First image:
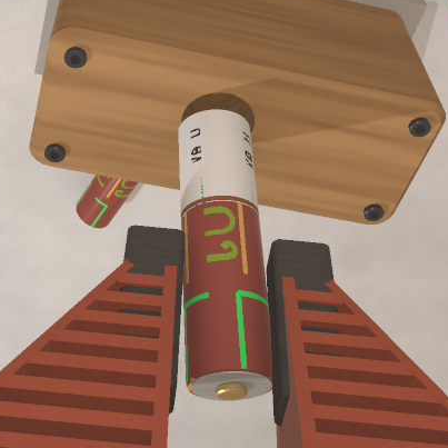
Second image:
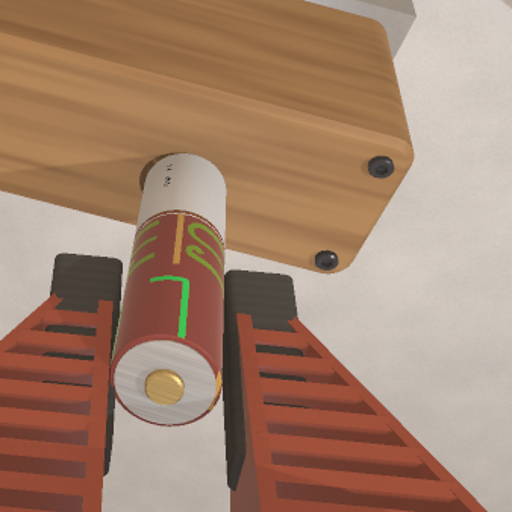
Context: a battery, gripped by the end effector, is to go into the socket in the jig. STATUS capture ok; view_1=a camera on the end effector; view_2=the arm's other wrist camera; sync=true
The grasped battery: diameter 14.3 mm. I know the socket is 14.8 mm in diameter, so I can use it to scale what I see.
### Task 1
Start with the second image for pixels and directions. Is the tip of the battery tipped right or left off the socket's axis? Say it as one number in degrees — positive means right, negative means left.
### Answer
+1
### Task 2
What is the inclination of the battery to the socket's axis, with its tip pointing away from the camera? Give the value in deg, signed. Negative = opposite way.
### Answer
+15
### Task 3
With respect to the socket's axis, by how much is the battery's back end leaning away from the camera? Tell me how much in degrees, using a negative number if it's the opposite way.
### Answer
-15
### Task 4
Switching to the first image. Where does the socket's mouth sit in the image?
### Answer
(217, 122)
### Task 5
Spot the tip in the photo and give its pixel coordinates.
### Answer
(213, 129)
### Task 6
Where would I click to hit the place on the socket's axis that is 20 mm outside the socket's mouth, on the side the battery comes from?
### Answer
(223, 191)
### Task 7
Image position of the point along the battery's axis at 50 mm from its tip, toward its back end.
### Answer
(231, 387)
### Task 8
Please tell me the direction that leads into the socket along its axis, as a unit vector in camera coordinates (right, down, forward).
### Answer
[0.01, -0.55, 0.83]
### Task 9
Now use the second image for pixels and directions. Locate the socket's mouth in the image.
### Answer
(180, 183)
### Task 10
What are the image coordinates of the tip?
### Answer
(185, 189)
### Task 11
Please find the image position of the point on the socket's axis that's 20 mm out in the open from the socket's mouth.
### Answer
(174, 270)
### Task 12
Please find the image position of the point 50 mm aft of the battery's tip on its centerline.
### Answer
(164, 383)
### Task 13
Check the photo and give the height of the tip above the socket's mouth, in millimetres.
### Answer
2 mm
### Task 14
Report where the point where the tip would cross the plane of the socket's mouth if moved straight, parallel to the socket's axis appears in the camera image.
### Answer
(185, 181)
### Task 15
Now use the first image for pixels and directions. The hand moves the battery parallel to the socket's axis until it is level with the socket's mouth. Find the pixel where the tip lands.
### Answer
(213, 124)
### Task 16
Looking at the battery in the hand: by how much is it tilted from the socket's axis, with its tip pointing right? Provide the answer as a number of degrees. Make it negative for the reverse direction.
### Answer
0
